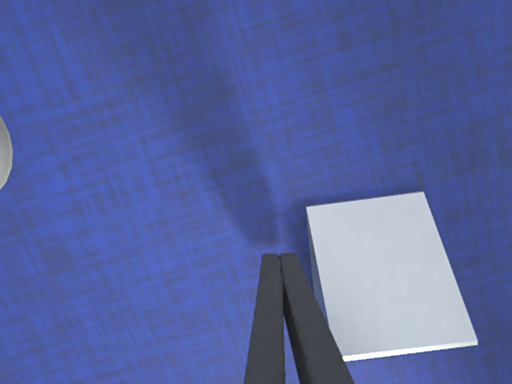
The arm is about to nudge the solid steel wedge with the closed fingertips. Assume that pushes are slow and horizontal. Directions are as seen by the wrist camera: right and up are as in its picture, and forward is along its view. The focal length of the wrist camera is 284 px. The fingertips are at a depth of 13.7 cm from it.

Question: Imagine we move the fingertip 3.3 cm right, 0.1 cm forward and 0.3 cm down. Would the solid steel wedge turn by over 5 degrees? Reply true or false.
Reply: false

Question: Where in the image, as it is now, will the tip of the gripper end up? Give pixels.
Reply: (347, 276)

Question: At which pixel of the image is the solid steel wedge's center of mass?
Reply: (377, 277)

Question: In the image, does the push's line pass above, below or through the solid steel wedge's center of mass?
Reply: Through it

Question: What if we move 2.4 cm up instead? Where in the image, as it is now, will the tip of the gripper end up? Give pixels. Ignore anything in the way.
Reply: (279, 221)

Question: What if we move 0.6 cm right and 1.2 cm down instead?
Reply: (292, 296)

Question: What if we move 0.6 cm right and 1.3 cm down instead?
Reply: (292, 297)

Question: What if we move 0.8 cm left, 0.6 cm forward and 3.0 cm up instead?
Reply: (262, 209)
